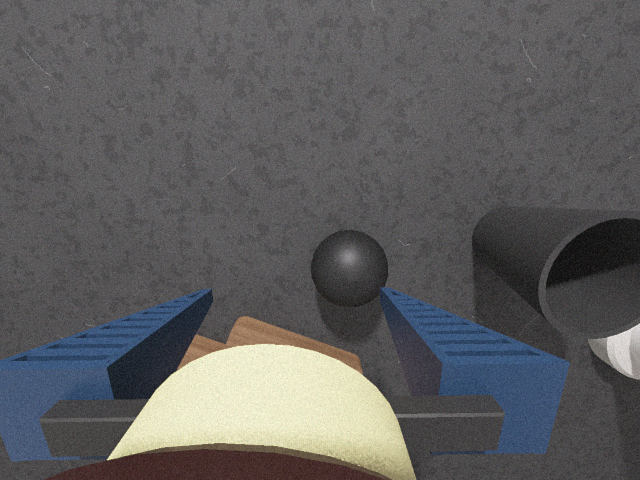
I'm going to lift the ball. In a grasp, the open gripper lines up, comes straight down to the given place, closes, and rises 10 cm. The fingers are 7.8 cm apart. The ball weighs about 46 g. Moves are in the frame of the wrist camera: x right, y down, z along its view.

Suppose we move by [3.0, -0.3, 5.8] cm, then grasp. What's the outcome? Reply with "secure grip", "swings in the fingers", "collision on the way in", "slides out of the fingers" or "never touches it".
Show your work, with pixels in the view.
Open fingertips: [290, 273] and [407, 272]
Their height above the table: 3.3 cm
Way in: clear.
The fingers overlap it by 2.0 cm from their tips.
Width at the pads: 5.0 cm
Once gripped, the pads press on it about 10° from head-on.
Weight: about 46 g
Center of mass: [349, 268], 0.1 cm horizontally from the middle of where it's gripped
The pads can hold that.
Answer: secure grip
